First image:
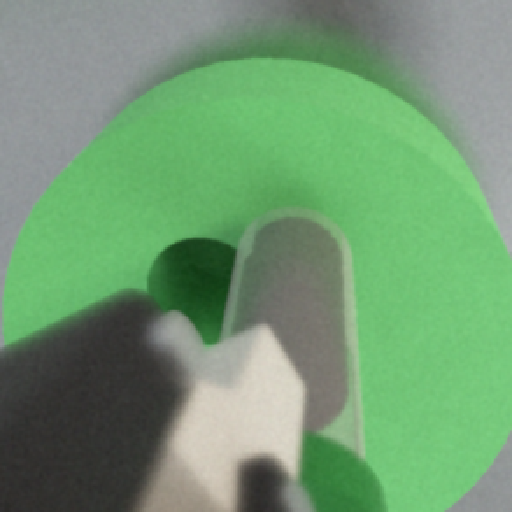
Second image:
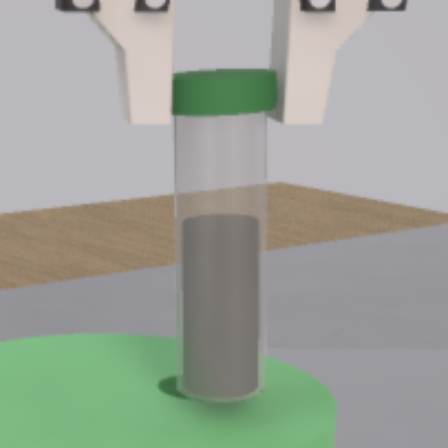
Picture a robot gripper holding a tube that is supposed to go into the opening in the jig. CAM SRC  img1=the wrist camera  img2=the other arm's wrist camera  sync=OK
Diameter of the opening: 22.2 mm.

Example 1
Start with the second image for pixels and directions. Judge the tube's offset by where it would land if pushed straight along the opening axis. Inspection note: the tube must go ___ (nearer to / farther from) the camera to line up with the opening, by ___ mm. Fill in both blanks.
Farther from, 19 mm
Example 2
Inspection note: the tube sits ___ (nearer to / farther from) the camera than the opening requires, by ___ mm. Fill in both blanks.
Nearer to, 19 mm
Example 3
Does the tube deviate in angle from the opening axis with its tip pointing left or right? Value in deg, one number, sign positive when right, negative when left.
+3
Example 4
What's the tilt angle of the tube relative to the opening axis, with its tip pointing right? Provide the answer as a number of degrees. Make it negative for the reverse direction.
+3
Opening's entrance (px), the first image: [206, 294]
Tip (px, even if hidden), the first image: [295, 260]
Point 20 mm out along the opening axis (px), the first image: [189, 344]
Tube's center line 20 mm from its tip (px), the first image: [291, 315]
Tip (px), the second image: [221, 391]
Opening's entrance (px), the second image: [201, 387]
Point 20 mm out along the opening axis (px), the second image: [205, 310]
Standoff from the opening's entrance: 5 mm
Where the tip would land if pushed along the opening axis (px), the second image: [219, 413]
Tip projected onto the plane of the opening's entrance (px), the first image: [296, 248]
